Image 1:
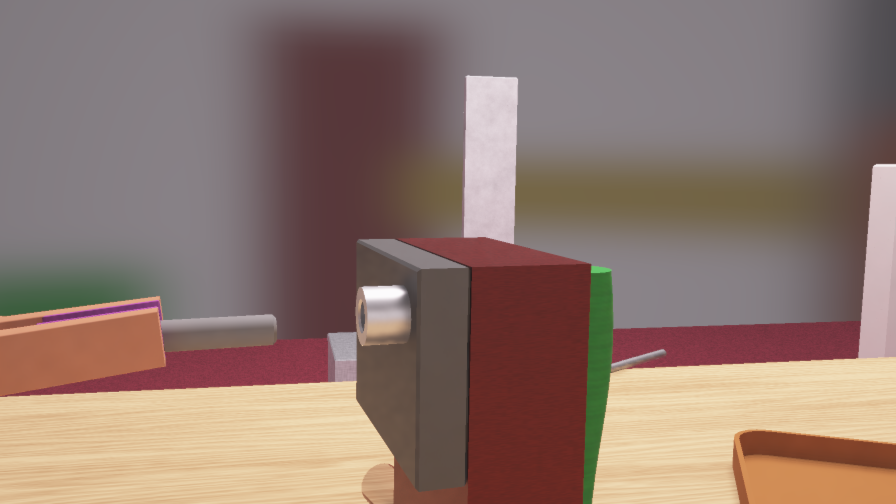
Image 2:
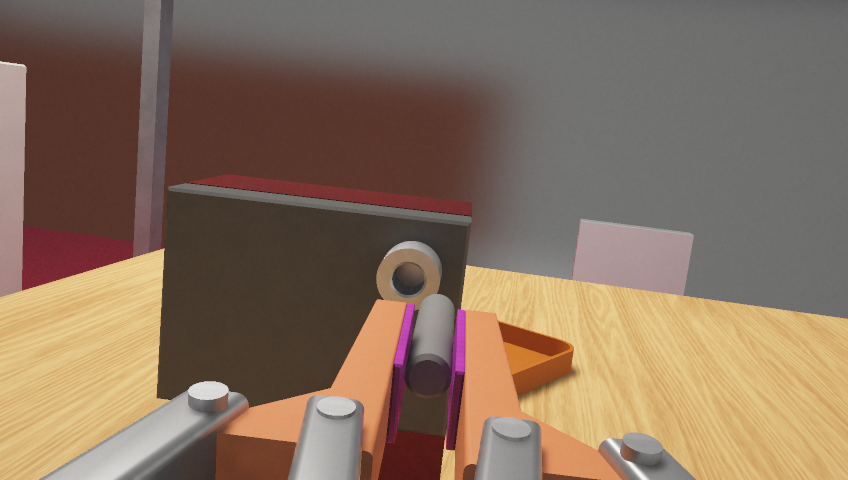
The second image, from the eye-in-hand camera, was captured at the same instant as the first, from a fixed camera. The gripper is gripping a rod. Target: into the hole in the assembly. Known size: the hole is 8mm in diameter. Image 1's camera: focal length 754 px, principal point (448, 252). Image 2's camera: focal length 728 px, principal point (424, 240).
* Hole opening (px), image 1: (361, 316)
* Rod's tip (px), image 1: (275, 329)
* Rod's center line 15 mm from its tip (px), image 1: (212, 333)
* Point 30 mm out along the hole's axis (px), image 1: (246, 321)
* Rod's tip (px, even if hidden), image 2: (436, 310)
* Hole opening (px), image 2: (408, 279)
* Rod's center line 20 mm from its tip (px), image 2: (433, 337)
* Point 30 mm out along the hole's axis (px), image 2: (395, 310)
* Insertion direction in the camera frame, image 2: [0.07, -0.16, 0.99]
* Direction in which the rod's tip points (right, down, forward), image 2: [0.05, -0.16, 0.99]
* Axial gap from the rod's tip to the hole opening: 23.4 mm
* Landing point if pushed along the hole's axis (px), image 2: (441, 286)
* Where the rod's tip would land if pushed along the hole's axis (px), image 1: (367, 324)
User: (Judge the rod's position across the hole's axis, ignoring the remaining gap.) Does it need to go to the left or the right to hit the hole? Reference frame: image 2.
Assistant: left
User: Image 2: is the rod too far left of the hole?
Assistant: no
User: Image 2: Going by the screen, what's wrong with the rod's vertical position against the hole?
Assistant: It's low
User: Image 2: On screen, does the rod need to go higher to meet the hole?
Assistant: Yes
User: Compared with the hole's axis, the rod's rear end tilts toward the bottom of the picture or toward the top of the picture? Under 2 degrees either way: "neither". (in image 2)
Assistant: neither
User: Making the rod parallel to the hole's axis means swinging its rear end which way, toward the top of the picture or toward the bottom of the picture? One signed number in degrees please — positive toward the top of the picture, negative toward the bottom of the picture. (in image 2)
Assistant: 0.5
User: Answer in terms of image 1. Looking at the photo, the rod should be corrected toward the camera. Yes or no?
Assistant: No
